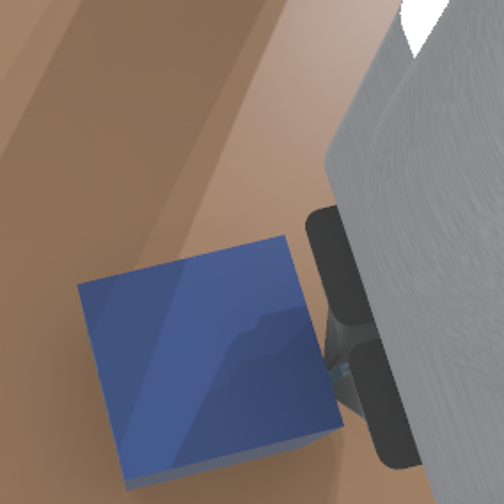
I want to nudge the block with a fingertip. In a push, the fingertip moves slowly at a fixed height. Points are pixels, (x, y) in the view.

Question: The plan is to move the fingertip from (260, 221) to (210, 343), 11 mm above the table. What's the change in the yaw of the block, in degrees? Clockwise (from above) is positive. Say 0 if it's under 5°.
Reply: 13
